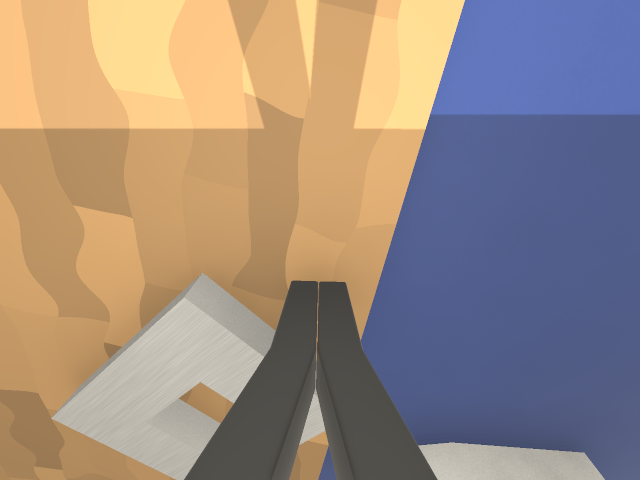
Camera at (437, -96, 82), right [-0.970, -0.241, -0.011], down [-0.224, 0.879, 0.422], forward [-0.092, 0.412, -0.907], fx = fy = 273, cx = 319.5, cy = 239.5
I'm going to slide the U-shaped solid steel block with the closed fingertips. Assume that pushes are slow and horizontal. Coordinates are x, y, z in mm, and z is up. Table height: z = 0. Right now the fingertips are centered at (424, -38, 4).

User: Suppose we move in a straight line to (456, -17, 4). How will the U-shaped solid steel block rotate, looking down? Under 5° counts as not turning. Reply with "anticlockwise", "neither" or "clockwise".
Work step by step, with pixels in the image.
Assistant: The push goes from (318, 300) to (219, 326).
In the image, it goes mostly left.
The center of mass is at (195, 395). Projected to the push's height, it's at (198, 389).
The push's line passes above the center of mass.
Pushing left, above the center of mass, turns it counterclockwise.
Answer: anticlockwise
